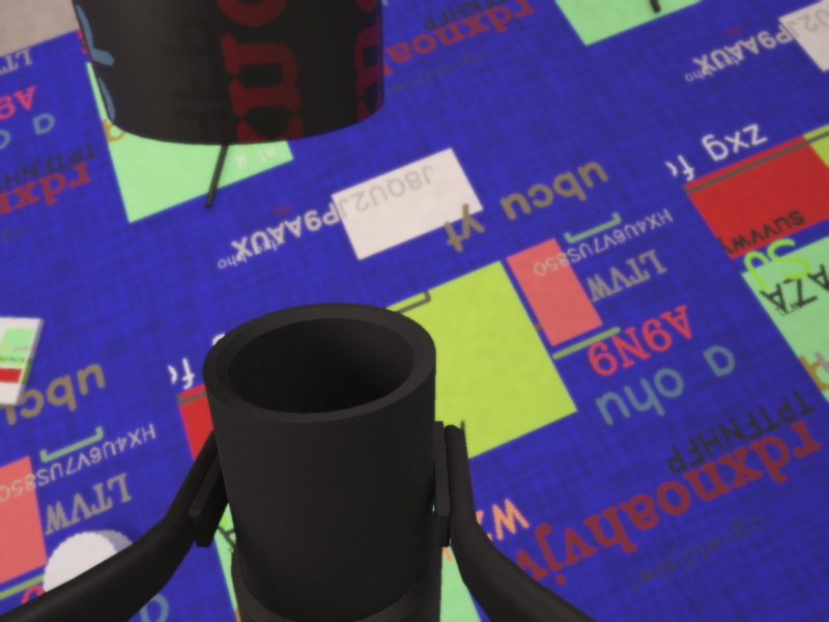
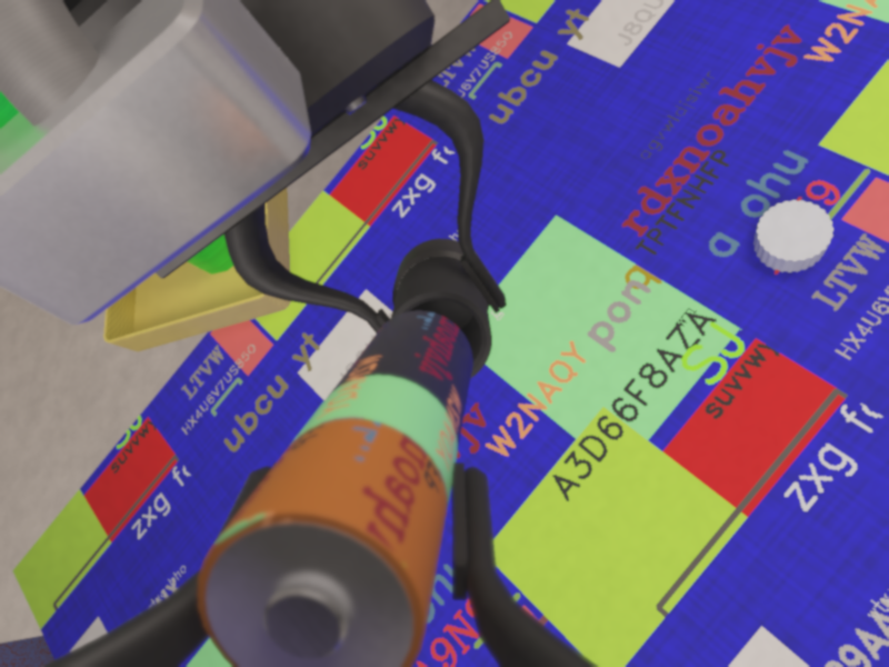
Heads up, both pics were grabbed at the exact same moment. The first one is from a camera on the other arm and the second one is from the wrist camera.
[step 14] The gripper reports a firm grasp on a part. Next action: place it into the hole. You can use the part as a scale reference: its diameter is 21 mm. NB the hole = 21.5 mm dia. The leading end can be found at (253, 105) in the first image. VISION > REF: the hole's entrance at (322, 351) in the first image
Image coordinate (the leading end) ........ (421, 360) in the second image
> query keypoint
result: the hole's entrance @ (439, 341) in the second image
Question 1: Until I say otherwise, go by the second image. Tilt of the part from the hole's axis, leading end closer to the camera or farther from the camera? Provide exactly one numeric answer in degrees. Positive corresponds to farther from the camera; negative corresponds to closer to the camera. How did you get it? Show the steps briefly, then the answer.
Leading end at (421, 360)
50 mm back along its center line: (362, 494)
If it were straight, that would be at (402, 538)
The difference has a component of 38.4 px closer to the camera
At about 6.41 px/mm, that's 38.4 / 6.41 = 6.0 mm
Its rear end leans asin(6.0 / 50) = 7° that way, so its leading end points farther from the camera
Answer: 7
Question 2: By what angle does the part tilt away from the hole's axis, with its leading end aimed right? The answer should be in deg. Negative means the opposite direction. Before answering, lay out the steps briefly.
Leading end at (421, 360)
50 mm back along its center line: (362, 494)
If it were straight, that would be at (402, 538)
The difference has a component of 42.9 px left
At about 8.15 px/mm, that's 42.9 / 8.15 = 5.3 mm
Its rear end leans asin(5.3 / 50) = 6° that way, so its leading end points right
Answer: 6
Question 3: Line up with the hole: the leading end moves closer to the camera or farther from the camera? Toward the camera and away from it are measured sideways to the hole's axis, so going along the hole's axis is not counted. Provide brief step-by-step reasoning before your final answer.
The second image: leading end at (421, 360), hole at (439, 341)
The first image: leading end at (253, 105), hole at (322, 351)
Let g be the gap along the axis, d the offset away from the second image's camera, and s the offset to the right in the second image
s ≈ -3.8 mm
In the second image it looks 4.0 mm out along the axis: 0.41 g + 0.91 d + 0.03 s = 4.0
In the first image it looks 20.1 mm out along the axis: 0.87 g + 0.33 d + 0.38 s = 20.1
Solving: g = 27.8 mm, d = -8.0 mm
Answer: farther
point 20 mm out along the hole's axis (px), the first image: (307, 180)
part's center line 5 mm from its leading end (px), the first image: (242, 35)
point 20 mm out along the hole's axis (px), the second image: (437, 379)
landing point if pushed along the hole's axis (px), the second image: (426, 310)
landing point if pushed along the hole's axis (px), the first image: (288, 395)
